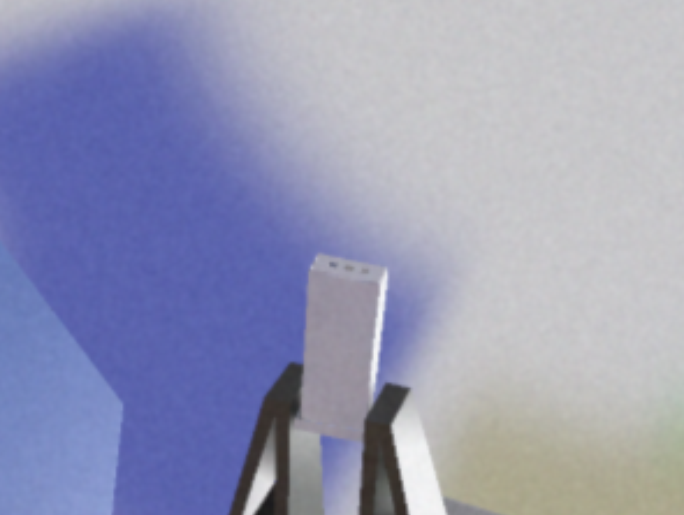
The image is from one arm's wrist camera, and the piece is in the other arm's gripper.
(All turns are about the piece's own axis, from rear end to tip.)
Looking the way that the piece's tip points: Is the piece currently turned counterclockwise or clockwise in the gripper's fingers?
Clockwise
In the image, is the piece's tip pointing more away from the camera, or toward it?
Toward
